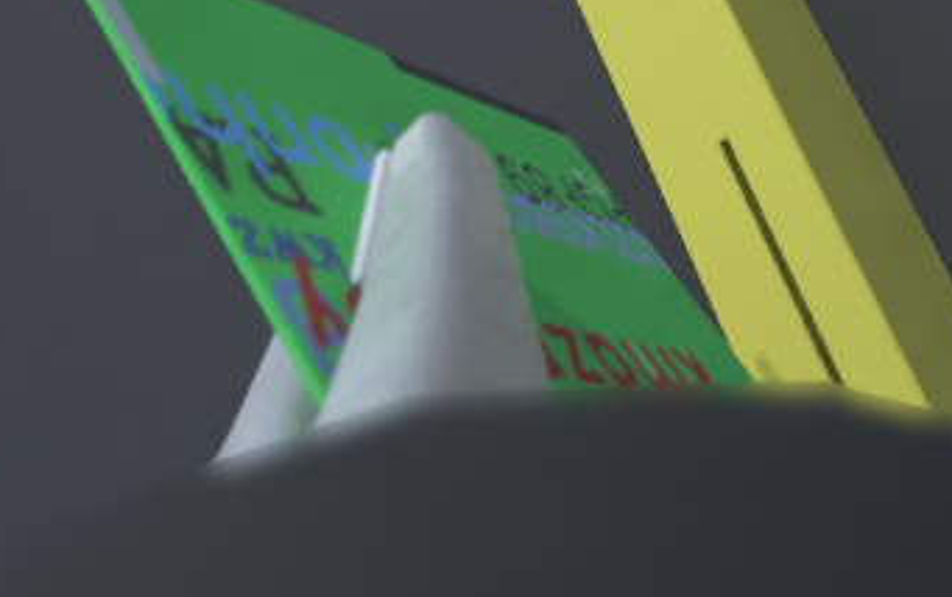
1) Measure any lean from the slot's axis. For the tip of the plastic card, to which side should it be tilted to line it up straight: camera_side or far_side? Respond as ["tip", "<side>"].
["tip", "camera_side"]
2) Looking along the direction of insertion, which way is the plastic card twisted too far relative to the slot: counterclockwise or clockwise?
counterclockwise
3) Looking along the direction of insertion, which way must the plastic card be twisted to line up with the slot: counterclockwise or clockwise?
clockwise
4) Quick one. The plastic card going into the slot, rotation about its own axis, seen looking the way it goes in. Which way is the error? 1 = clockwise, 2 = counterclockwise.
2
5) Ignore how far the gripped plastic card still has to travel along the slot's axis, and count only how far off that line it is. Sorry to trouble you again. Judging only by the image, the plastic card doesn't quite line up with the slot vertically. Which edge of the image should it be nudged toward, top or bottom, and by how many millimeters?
Bottom, 1.4 mm
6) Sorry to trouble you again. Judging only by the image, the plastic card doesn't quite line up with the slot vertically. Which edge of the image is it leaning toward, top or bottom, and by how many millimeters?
Top, 1.4 mm
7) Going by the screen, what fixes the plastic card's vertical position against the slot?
Bring it lower
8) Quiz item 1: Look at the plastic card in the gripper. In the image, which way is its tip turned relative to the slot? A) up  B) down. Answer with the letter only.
B
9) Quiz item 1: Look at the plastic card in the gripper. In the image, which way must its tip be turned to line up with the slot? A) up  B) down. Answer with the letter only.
A
